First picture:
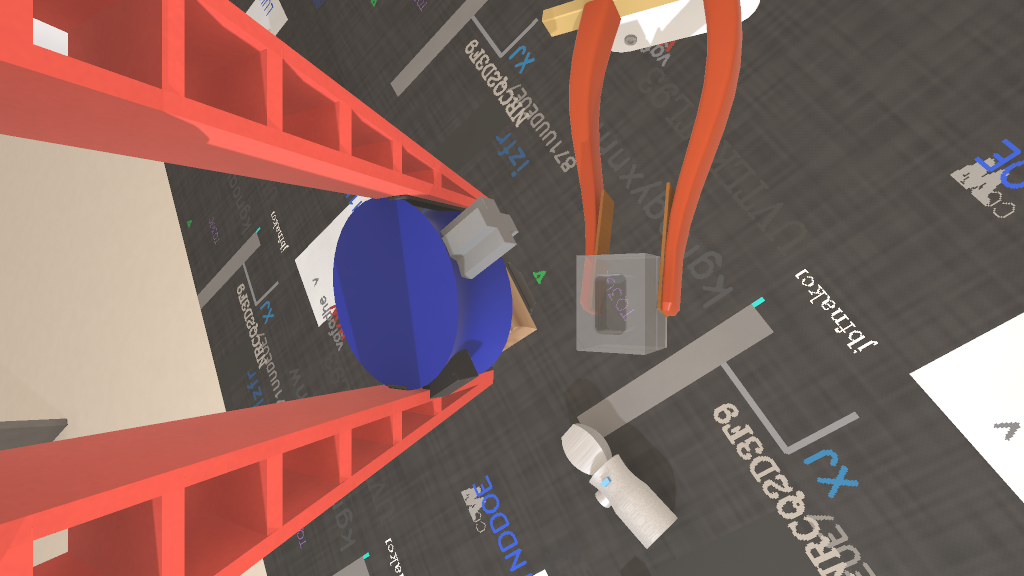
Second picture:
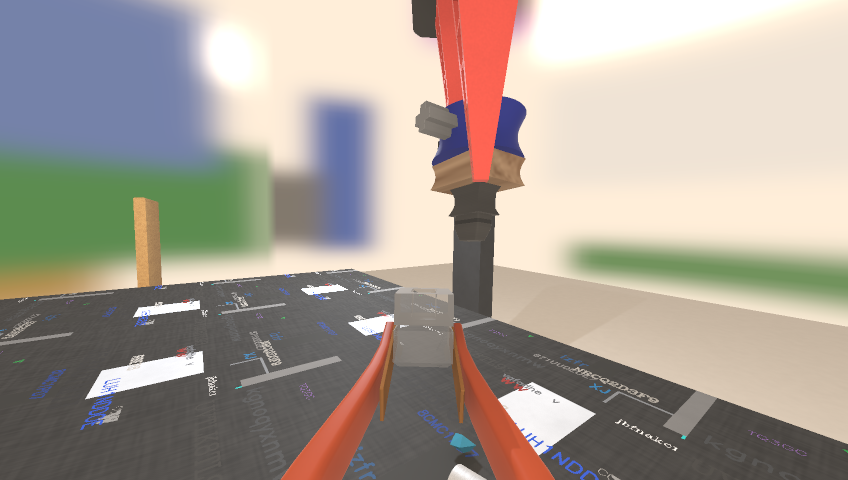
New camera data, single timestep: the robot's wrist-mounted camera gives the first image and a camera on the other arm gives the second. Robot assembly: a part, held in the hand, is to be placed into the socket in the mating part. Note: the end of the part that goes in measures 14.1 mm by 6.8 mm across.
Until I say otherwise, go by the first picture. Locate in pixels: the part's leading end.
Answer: x=521, y=291
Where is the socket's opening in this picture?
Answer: x=609, y=303
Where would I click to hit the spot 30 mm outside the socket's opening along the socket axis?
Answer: x=561, y=306
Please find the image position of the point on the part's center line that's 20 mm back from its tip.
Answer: x=474, y=291
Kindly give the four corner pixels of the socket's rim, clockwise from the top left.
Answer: x=594, y=274, x=624, y=273, x=624, y=333, x=594, y=332
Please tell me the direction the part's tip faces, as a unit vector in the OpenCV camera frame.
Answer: [0.55, 0.00, 0.83]
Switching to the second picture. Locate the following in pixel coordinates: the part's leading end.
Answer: x=471, y=240
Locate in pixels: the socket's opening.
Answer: x=424, y=290
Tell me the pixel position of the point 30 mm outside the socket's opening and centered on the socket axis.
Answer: x=426, y=211
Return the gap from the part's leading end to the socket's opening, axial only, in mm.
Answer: 18.8
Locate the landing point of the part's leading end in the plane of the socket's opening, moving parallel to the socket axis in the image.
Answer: x=470, y=292
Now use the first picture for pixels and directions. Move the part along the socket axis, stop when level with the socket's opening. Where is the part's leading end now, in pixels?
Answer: x=554, y=291
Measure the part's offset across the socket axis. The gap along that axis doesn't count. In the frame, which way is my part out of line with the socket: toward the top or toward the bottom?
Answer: top
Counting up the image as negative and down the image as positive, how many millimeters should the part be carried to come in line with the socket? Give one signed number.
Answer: +3.7 mm
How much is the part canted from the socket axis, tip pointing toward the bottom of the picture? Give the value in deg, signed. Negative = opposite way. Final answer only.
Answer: 0
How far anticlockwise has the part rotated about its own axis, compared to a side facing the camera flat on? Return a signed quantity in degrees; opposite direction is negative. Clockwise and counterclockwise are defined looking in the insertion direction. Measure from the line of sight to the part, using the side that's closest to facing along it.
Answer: 31
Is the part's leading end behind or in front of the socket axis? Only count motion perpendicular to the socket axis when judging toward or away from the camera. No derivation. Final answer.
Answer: Behind
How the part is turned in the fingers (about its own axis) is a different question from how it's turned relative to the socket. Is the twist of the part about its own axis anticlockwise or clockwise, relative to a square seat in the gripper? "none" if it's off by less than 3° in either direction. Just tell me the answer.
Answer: Anticlockwise
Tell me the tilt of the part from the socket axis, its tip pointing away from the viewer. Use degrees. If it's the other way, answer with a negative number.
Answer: -2
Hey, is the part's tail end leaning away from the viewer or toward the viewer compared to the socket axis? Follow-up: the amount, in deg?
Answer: 2° away
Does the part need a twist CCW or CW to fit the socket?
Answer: It needs a 31° twist CW.
